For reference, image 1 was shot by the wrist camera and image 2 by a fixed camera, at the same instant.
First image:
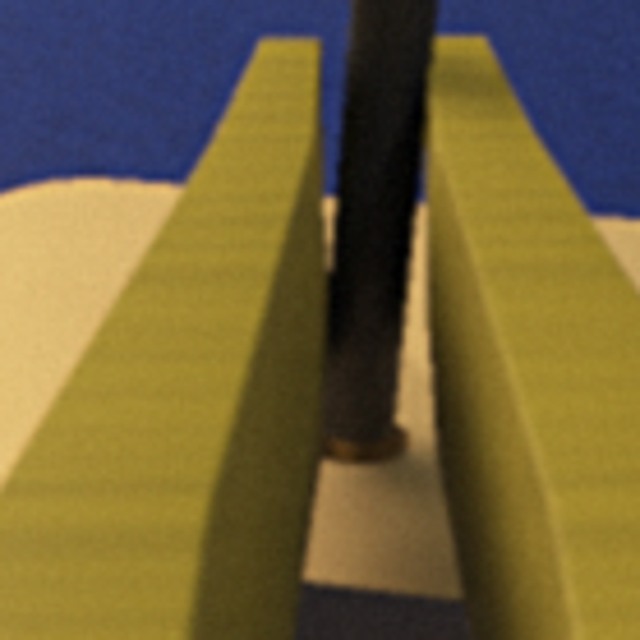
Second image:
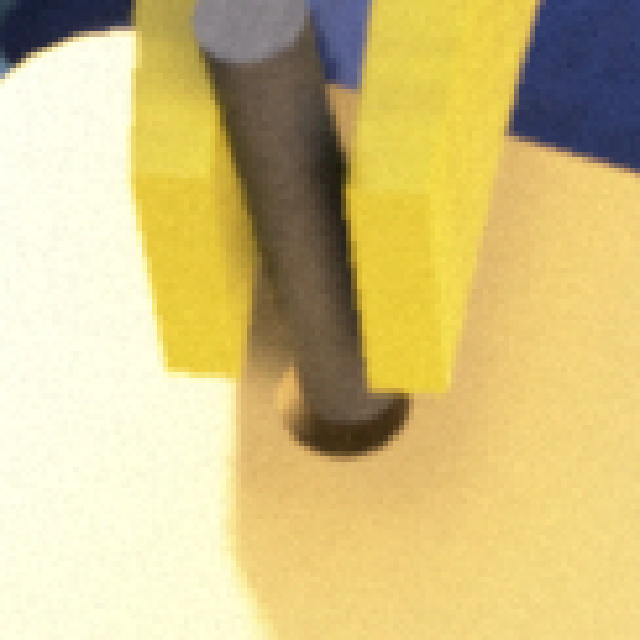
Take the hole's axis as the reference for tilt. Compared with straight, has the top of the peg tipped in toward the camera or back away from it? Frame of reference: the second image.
It has tipped 4.8 degrees back away from the camera.
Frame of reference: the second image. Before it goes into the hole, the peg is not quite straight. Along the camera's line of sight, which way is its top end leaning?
Away from the camera
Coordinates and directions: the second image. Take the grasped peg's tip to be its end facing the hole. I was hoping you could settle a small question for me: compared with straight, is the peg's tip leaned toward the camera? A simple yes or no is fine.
Yes
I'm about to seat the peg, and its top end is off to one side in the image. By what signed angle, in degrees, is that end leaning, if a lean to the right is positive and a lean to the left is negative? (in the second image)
-4.8°
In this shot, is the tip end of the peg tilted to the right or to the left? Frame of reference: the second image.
It's tilted to the right.
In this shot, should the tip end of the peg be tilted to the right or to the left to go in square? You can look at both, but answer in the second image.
It should be tilted to the left.
